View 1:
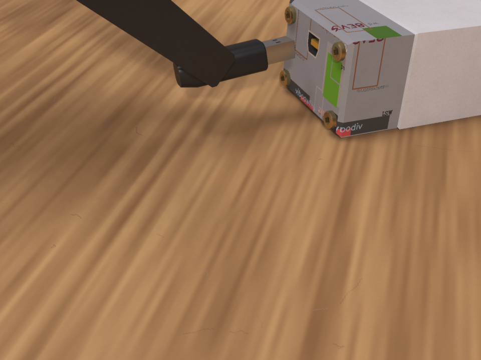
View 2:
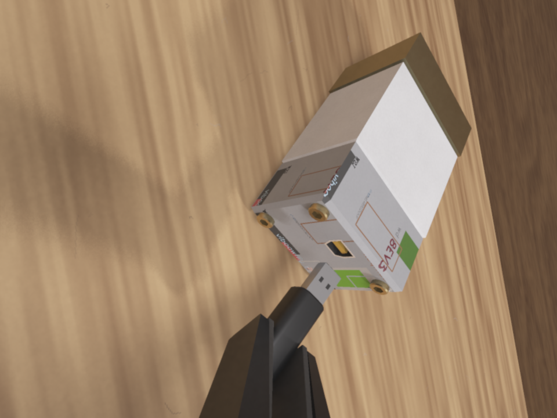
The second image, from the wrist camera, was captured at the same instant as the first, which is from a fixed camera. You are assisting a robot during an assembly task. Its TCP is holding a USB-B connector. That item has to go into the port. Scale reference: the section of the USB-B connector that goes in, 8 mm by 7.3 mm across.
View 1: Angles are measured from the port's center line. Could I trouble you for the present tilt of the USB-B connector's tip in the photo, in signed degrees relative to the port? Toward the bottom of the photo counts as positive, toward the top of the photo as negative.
-6°

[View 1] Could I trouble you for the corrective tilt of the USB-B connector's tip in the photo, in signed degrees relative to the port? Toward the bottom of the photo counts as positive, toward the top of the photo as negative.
+6°

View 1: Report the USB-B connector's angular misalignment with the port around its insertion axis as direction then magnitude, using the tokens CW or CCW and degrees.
CCW 9

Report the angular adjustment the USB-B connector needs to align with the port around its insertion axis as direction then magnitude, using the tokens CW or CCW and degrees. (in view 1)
CW 9

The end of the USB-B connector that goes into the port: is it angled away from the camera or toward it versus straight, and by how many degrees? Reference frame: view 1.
Toward the camera, 6°

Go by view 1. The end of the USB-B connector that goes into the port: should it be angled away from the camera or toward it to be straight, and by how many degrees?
Away from the camera, 6°

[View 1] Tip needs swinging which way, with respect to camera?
Away from the camera.
